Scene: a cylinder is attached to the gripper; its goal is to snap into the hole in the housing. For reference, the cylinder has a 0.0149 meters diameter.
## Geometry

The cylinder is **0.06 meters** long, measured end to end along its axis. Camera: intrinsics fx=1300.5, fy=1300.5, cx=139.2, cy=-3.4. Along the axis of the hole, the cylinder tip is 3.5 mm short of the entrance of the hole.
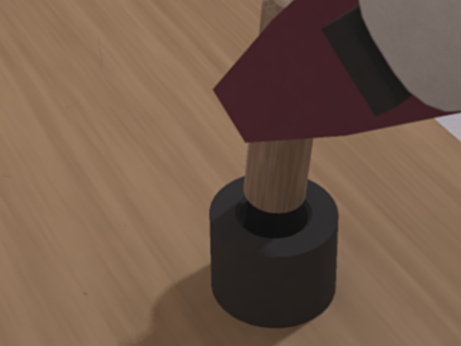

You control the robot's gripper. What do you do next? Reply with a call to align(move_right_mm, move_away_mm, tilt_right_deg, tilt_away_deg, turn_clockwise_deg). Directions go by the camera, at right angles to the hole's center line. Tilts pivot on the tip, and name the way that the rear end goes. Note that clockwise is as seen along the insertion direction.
align(-0.1, -1.7, -5, 4, 0)
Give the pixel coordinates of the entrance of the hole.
[273, 212]
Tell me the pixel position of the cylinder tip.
[273, 196]
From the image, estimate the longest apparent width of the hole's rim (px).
69
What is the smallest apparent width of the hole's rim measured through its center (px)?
45
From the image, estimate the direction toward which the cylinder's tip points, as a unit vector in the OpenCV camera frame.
[-0.02, 0.81, 0.59]
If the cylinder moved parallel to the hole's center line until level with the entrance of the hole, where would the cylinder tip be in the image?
[273, 208]
